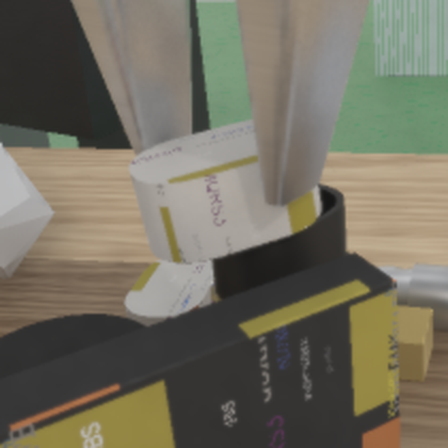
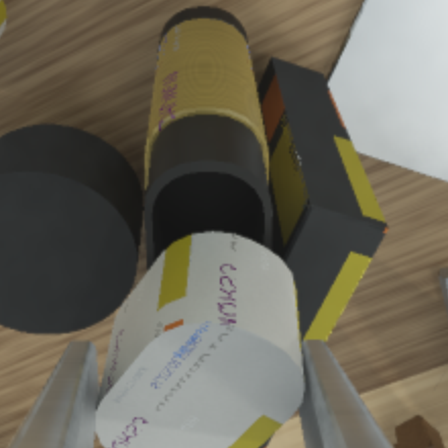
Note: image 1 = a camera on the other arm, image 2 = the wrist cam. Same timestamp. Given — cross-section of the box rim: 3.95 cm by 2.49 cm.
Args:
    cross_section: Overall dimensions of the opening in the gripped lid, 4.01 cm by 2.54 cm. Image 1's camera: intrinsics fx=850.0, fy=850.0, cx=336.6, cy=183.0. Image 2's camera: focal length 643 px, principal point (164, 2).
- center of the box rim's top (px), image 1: (278, 212)
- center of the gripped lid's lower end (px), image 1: (236, 224)
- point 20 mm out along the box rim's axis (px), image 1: (272, 140)
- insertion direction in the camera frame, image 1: [0.05, 0.91, 0.41]
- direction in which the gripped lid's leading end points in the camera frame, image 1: [0.14, 0.90, 0.42]
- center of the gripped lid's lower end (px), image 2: (201, 310)
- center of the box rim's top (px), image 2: (208, 246)
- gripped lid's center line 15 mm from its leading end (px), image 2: (196, 379)
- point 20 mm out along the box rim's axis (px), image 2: (210, 328)
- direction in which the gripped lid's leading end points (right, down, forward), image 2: [0.11, -0.39, 0.91]
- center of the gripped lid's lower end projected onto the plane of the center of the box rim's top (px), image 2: (201, 302)
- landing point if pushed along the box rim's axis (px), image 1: (236, 232)
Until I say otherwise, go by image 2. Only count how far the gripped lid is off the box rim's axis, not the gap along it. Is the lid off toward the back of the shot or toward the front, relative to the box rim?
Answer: Toward the back
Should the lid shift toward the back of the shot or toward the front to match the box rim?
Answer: Toward the front
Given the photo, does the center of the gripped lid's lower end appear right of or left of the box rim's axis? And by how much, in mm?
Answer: 1.6 mm left
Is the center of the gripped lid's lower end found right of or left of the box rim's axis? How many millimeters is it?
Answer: 1.6 mm left
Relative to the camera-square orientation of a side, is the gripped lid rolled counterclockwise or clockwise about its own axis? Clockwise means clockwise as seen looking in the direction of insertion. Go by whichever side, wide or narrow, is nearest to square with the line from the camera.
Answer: clockwise
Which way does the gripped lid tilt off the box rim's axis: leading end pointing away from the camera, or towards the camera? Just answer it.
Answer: towards
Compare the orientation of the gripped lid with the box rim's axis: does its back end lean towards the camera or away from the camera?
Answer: away
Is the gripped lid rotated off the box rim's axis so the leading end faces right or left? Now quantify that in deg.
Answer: 4° right
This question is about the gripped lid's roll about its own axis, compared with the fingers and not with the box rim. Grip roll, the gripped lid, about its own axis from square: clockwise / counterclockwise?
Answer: clockwise
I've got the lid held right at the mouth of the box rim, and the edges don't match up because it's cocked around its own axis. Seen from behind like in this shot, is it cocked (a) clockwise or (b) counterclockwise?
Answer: a
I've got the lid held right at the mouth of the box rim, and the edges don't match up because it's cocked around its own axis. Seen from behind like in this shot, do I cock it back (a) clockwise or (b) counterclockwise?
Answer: b
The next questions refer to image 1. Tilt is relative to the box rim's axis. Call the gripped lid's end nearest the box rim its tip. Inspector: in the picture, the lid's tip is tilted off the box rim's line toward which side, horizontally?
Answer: Right
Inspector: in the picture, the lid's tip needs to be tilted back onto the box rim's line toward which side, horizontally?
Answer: Left
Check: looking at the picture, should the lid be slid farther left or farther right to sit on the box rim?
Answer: Farther right
